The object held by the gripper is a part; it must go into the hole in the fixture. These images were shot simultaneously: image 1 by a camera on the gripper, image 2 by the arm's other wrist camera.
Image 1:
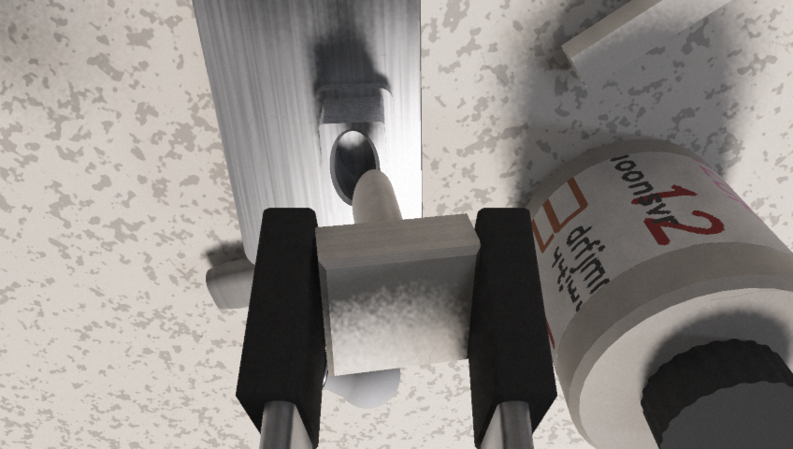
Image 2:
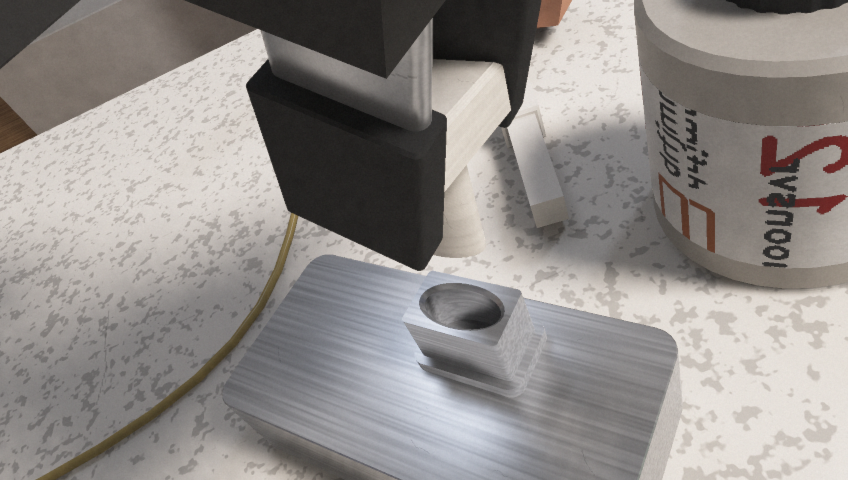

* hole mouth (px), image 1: (355, 169)
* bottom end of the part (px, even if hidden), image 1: (373, 206)
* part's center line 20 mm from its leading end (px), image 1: (389, 267)
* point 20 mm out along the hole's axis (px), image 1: (352, 219)
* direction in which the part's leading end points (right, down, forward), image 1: [-0.16, -0.56, 0.81]
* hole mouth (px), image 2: (460, 305)
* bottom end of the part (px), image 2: (446, 241)
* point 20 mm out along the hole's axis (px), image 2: (430, 244)
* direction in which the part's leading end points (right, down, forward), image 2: [0.24, 0.73, 0.63]
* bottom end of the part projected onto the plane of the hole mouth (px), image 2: (468, 289)
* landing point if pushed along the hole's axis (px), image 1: (373, 168)
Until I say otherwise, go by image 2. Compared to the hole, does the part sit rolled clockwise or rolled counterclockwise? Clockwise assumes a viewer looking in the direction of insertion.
clockwise
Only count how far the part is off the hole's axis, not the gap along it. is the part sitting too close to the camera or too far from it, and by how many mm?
too far from the camera, 3.1 mm
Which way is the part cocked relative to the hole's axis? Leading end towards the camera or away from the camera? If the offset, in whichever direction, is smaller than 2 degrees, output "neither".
towards
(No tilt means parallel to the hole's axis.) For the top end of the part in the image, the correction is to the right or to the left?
left
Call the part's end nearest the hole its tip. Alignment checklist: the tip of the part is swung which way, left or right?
left
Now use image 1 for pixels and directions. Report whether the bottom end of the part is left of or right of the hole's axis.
right
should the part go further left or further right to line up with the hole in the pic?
further left
